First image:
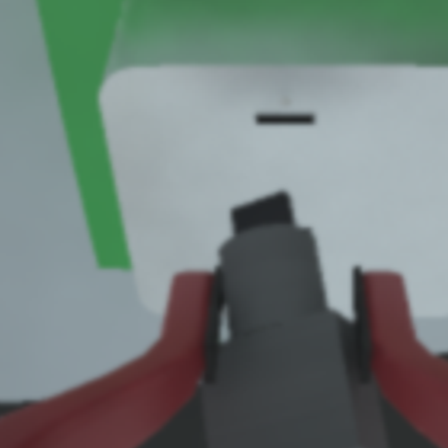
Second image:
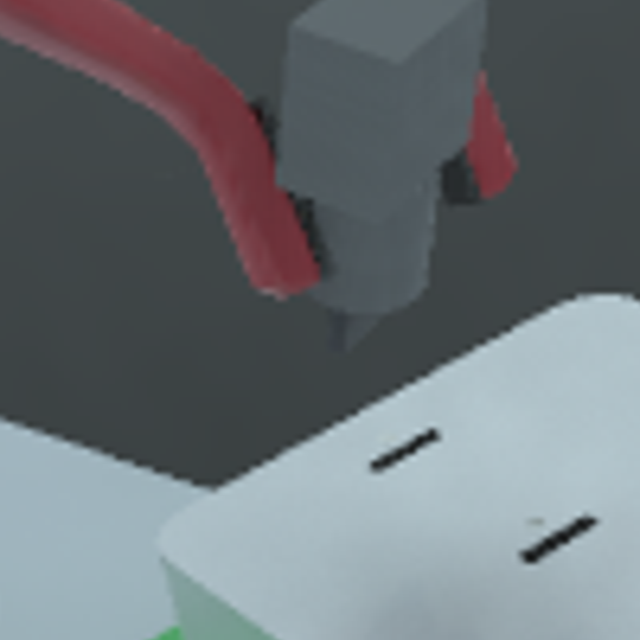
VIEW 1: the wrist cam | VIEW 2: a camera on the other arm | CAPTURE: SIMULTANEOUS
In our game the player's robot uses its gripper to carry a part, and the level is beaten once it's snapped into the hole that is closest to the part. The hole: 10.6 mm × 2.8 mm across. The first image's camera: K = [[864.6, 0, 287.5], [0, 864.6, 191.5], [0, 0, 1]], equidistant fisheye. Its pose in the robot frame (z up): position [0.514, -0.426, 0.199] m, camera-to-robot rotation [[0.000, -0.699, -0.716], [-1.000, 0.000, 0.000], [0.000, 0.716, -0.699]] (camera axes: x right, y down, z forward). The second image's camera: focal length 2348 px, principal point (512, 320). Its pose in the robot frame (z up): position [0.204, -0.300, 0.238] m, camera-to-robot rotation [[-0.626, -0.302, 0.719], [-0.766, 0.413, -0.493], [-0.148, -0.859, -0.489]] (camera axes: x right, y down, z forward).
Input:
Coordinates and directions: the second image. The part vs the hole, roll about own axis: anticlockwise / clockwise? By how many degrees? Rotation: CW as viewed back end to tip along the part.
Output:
anticlockwise, 25 deg
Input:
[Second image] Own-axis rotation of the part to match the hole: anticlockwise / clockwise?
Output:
clockwise
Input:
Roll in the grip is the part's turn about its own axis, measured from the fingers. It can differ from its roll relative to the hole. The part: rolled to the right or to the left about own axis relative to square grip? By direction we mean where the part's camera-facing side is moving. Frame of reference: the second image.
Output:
right
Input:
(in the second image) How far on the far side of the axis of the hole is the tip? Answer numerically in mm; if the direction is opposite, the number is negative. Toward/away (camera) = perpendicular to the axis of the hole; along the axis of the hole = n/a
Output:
-2.7
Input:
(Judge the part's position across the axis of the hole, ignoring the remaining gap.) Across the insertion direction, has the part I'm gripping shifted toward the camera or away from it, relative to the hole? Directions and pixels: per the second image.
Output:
It has shifted toward the camera.
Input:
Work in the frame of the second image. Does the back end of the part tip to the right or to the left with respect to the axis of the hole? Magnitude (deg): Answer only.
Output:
right, 15 deg
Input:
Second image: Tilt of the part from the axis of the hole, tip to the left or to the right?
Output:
left
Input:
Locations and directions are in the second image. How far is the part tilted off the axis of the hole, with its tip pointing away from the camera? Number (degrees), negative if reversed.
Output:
9
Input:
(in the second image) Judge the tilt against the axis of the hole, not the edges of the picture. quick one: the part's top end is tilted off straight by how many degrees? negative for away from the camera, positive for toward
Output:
+9°
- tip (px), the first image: (260, 201)
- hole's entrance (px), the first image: (285, 119)
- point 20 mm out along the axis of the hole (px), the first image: (285, 202)
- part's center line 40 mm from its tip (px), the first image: (298, 447)
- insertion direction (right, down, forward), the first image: [0.00, -0.72, 0.70]
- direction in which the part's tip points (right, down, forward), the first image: [-0.15, -0.86, 0.48]
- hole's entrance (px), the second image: (405, 450)
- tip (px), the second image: (354, 332)
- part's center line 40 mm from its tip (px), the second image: (389, 34)
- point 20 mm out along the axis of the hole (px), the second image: (376, 310)
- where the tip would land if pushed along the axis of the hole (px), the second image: (382, 467)
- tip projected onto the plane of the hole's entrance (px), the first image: (262, 122)
